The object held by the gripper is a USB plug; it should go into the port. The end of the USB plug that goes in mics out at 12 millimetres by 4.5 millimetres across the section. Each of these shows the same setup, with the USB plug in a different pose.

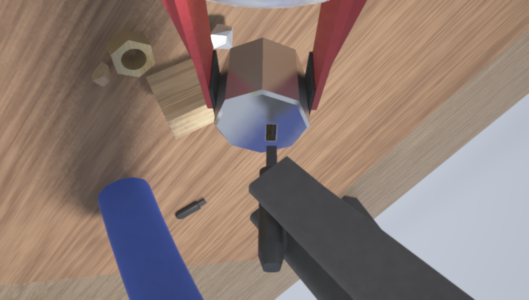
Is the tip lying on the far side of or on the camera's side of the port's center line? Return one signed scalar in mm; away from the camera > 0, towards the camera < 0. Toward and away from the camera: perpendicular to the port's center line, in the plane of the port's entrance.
0
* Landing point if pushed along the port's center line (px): (271, 132)

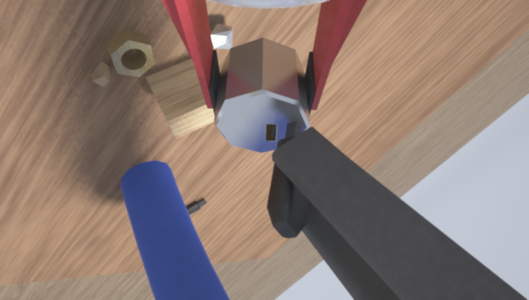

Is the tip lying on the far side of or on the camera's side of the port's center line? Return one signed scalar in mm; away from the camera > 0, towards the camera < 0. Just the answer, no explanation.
-3
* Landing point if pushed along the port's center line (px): (296, 127)
